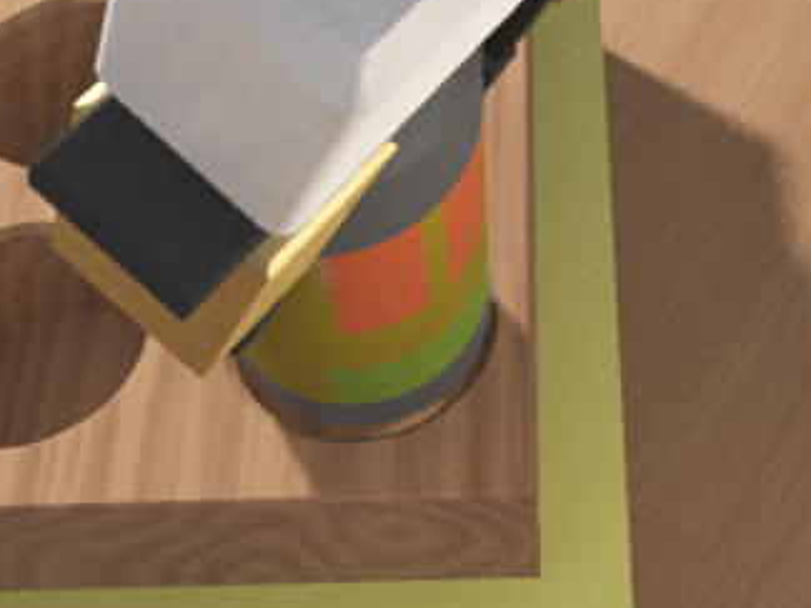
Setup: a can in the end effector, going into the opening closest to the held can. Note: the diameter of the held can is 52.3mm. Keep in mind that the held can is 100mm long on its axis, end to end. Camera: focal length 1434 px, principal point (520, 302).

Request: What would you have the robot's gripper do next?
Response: Tilt the can's upper end 11° away from the viewer, pivoting on its lower end. Shift the can 1.2 mm to the left and 1.9 mm away from the viewer. Then push it straight in.
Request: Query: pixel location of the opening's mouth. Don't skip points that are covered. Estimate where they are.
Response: (359, 320)
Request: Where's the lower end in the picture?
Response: (362, 307)
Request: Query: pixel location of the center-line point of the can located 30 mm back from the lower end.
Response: (347, 245)
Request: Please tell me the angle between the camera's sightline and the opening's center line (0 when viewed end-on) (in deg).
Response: 34°
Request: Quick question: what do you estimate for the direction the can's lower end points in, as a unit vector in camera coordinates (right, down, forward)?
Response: [-0.01, 0.39, 0.92]
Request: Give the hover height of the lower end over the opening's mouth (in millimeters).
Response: 6.8 mm
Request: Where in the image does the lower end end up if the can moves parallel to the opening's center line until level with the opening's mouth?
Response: (366, 326)
